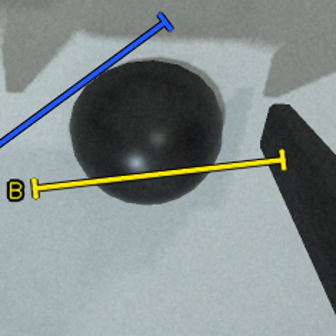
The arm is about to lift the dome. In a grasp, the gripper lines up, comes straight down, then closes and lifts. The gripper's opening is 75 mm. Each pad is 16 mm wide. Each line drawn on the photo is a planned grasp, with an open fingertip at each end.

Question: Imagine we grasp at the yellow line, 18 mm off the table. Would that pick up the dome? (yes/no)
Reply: no
